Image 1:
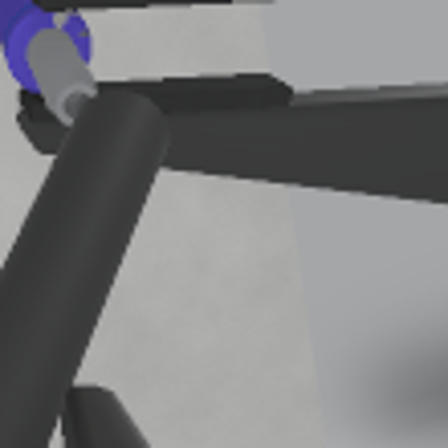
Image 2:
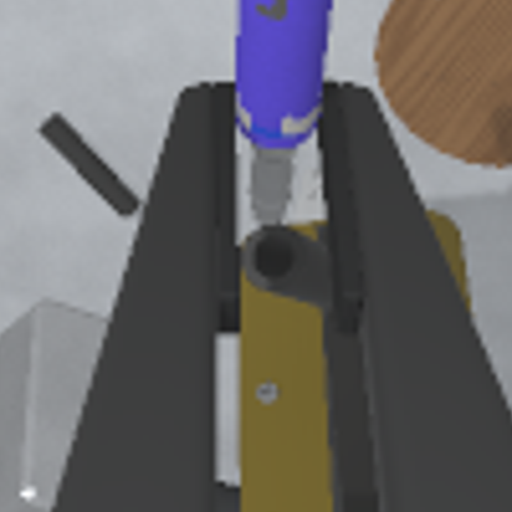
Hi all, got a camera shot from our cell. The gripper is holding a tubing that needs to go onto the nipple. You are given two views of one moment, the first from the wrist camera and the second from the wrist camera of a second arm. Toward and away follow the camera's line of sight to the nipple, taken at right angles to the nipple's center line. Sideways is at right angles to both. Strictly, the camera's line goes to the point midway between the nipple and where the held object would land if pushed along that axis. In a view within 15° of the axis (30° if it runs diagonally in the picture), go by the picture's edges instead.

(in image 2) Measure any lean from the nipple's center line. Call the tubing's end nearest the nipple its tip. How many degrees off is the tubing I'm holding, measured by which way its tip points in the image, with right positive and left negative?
-17°
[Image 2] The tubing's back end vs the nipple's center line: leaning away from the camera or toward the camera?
Away
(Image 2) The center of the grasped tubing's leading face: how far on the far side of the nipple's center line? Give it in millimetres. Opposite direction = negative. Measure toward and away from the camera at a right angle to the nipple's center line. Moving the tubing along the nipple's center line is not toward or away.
-4
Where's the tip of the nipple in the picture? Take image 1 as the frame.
[76, 105]
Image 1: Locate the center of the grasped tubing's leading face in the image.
[121, 130]
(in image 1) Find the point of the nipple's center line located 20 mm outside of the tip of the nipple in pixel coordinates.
[112, 174]
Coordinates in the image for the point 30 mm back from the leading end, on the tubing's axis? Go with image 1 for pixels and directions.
[26, 345]
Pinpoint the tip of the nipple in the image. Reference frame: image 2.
[268, 212]
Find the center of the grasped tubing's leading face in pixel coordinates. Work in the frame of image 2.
[273, 257]
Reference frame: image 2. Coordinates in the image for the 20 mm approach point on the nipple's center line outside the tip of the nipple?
[262, 285]
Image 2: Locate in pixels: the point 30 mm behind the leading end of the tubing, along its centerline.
[324, 277]
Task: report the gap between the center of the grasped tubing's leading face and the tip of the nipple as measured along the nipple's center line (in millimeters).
6 mm
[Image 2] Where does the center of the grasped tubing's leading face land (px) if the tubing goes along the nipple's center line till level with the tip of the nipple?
[275, 234]
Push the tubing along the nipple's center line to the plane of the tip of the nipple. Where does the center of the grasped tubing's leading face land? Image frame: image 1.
[111, 112]
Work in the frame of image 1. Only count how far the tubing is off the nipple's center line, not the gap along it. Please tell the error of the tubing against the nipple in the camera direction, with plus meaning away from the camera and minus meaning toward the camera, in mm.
+3 mm
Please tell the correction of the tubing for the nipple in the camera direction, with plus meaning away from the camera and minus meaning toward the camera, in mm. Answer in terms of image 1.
-3 mm
